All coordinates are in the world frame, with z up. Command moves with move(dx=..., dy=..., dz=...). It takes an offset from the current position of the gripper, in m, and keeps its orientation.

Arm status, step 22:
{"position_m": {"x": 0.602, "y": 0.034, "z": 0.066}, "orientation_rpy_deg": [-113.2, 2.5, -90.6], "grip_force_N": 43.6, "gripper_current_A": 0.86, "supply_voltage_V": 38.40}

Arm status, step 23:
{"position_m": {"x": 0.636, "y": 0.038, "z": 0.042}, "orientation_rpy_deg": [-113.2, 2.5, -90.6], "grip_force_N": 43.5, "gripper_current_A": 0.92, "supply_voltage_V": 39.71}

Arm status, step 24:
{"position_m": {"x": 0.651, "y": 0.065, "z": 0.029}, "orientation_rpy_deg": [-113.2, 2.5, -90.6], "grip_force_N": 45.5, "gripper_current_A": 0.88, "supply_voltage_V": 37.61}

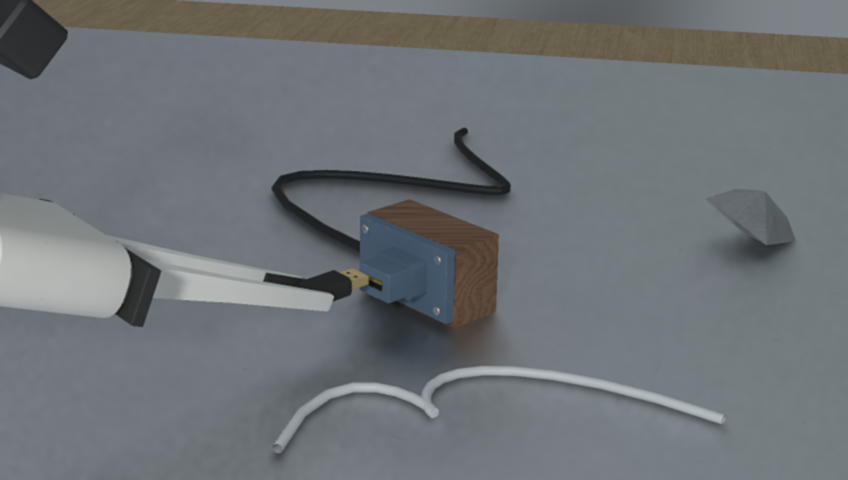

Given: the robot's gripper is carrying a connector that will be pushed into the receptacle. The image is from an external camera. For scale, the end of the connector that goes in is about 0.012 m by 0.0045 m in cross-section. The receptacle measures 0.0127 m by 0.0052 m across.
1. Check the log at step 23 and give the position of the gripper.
{"x": 0.636, "y": 0.038, "z": 0.042}
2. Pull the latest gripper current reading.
0.88 A
